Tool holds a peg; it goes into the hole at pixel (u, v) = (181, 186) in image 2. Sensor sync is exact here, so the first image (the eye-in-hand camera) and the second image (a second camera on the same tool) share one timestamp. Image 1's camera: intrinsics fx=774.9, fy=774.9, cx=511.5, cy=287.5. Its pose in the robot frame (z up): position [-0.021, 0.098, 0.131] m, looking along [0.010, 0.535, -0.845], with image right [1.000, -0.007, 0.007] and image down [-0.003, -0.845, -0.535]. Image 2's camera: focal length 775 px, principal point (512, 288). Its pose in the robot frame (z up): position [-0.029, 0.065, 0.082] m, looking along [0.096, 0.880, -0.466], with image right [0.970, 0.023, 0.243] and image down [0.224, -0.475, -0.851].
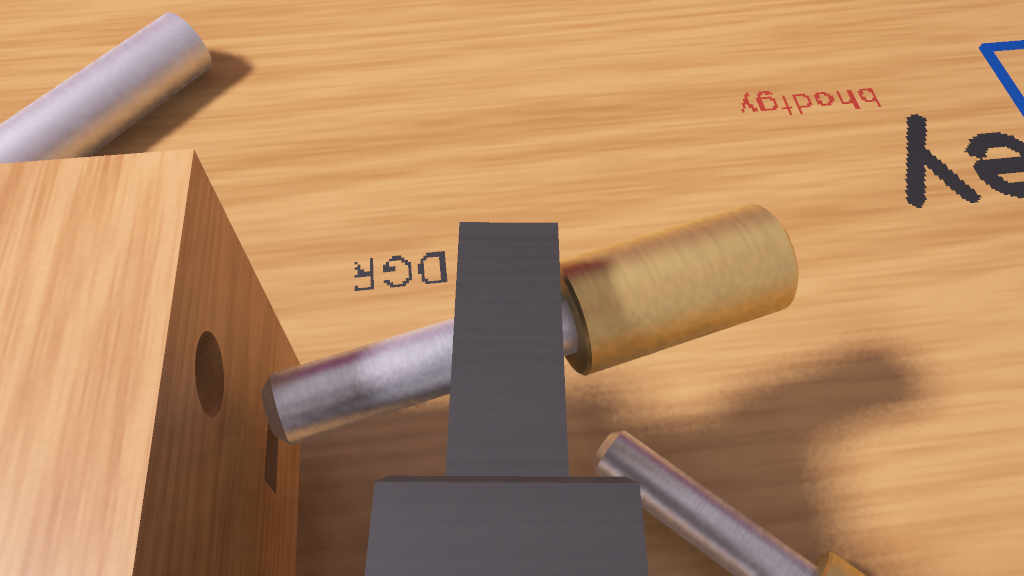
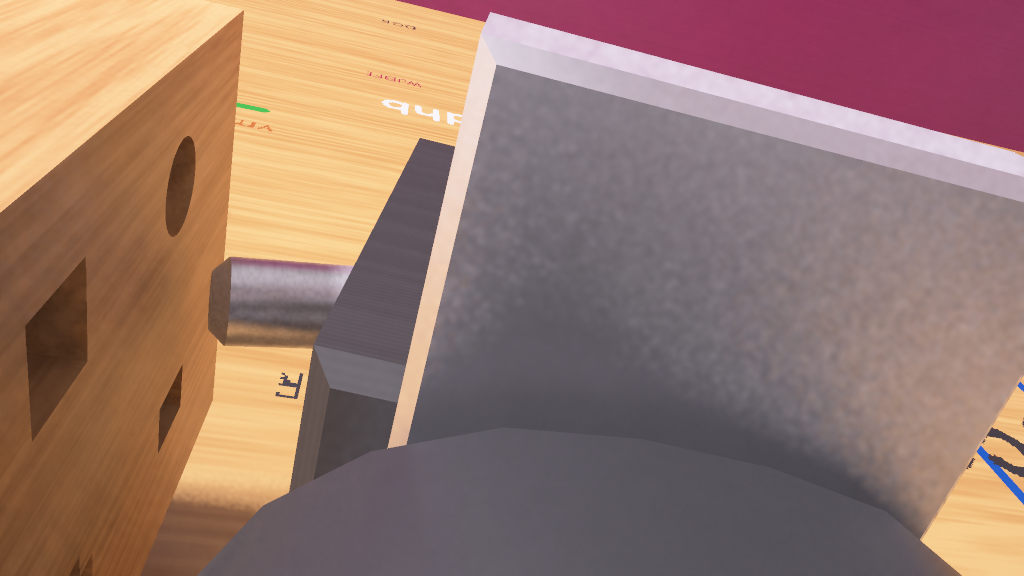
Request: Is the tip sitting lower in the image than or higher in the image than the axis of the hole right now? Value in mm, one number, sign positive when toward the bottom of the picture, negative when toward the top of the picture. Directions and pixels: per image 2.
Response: +11
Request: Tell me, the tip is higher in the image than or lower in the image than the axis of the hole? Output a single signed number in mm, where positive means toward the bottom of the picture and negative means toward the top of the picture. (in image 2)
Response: +11
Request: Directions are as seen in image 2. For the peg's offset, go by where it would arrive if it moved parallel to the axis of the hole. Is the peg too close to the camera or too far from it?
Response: Too far
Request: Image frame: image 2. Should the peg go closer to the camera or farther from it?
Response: Closer
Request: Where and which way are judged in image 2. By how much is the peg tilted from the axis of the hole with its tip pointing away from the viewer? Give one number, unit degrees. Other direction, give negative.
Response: -13
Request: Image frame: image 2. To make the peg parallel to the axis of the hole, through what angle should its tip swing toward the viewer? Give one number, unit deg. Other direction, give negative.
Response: -13
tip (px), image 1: (268, 413)
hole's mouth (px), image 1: (210, 374)
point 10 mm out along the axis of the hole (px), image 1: (293, 366)
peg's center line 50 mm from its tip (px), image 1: (604, 307)
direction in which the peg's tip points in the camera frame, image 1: [-0.94, 0.28, -0.21]
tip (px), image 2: (210, 300)
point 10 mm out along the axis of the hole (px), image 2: (280, 205)
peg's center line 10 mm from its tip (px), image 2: (301, 305)
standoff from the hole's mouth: 4 mm
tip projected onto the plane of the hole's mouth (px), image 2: (176, 294)
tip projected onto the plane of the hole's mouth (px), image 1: (241, 415)
